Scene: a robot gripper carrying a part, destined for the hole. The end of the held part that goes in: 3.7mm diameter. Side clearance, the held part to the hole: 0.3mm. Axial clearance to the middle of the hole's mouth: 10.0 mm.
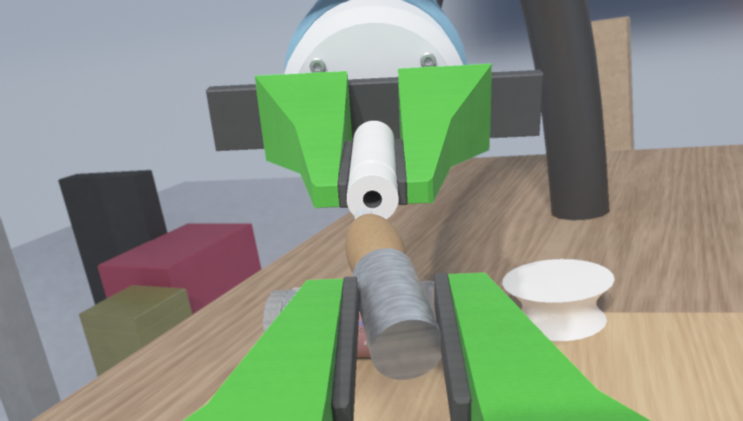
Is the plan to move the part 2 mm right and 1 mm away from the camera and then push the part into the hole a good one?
No. Swing the part's back end 10° left, pivoting on its tip. Then make that move, and guide it straight in.
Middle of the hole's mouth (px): (372, 199)
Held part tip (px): (363, 215)
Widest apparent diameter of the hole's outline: 20 px
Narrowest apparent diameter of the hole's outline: 18 px
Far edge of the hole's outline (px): (372, 208)
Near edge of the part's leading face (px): (363, 207)
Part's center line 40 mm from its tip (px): (405, 341)
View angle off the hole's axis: 24°
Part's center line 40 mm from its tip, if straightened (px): (356, 336)
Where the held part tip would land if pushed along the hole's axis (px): (364, 195)
